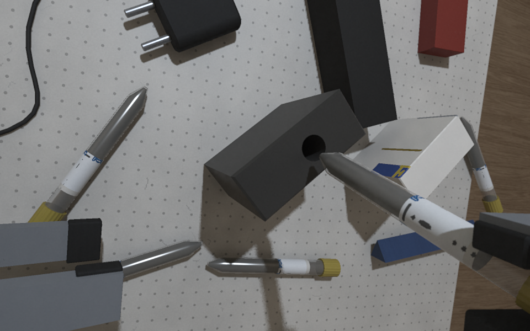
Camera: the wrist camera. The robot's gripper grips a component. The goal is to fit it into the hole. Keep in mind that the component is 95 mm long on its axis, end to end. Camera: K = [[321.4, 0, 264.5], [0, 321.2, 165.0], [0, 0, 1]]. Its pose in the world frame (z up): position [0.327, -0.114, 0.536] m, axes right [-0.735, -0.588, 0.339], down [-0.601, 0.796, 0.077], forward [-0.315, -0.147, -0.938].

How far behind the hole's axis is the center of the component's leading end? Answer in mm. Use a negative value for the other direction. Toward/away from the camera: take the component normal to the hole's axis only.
-0.7
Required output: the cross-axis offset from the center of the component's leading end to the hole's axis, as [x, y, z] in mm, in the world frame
[1.2, -3.1, 0.0]
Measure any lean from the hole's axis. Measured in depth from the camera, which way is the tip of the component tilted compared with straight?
Toward the camera
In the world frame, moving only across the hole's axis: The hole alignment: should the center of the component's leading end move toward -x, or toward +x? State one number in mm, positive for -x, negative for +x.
-1.2
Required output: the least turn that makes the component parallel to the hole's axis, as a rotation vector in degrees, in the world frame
[9, 19, 0]
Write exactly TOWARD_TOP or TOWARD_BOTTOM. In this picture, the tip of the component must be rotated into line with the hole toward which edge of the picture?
TOWARD_BOTTOM
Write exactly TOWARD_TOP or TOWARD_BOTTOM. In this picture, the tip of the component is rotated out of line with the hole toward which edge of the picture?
TOWARD_TOP
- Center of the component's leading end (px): (321, 155)
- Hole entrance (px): (313, 148)
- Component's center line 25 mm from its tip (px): (361, 180)
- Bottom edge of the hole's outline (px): (312, 161)
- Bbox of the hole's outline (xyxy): [301, 134, 325, 161]
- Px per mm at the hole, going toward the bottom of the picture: 2.2
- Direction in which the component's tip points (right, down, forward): [-0.46, -0.39, 0.80]
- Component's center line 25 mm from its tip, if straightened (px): (356, 159)
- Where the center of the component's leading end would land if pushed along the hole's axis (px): (311, 155)
